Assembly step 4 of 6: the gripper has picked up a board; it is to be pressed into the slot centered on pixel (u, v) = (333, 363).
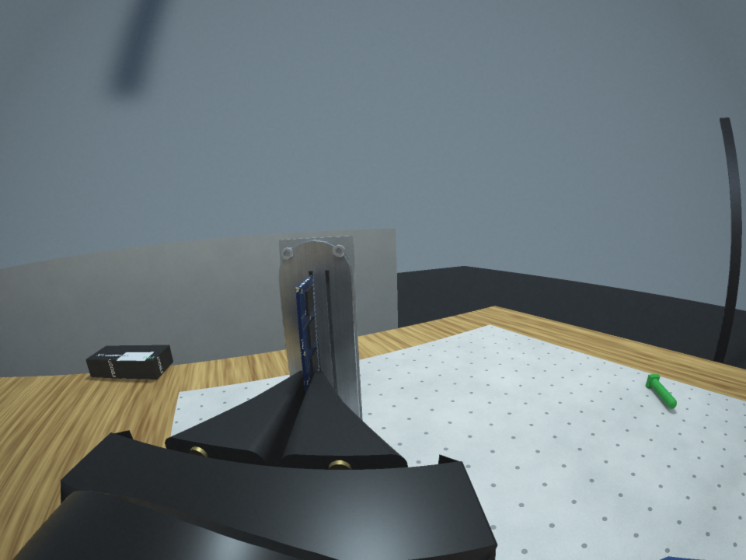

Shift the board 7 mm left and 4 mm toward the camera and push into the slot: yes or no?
No. That move goes the wrong way. Shift the board 7 mm right and 4 mm toward the camera. Then push it straight in.
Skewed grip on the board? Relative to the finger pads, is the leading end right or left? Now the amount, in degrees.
Hard to tell from this view: somewhere between 16° left and 13° right. A closer look or another angle would help.
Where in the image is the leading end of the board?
(318, 366)
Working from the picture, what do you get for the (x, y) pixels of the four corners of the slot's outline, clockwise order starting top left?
(325, 274), (329, 274), (342, 433), (338, 433)
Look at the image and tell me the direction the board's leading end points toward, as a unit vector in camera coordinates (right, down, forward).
[-0.04, -0.15, 0.99]
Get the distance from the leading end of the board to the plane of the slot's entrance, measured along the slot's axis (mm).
0 mm
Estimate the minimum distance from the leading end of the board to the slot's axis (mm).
8 mm
